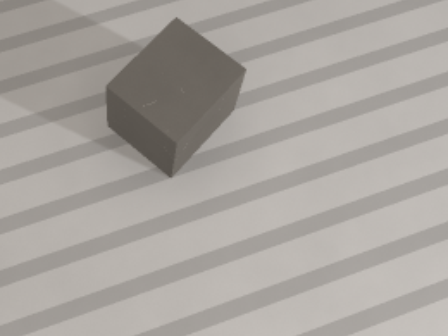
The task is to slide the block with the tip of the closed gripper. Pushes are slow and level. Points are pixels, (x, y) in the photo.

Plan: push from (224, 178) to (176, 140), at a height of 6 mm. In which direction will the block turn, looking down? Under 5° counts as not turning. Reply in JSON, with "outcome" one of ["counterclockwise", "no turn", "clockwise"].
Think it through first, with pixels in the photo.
In the photo, it goes mostly left.
The center of mass is at (173, 98). Projected to the push's height, it's at (171, 112).
The push's line passes below the center of mass.
Pushing left, below the center of mass, turns it clockwise.
Answer: {"outcome": "clockwise"}
